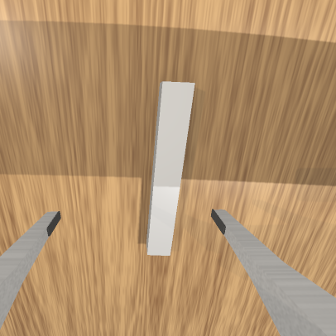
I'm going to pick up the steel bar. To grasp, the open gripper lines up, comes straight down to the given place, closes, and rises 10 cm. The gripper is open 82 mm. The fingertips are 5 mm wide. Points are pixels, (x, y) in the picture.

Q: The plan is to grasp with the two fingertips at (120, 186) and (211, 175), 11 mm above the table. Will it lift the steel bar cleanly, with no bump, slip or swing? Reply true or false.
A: true
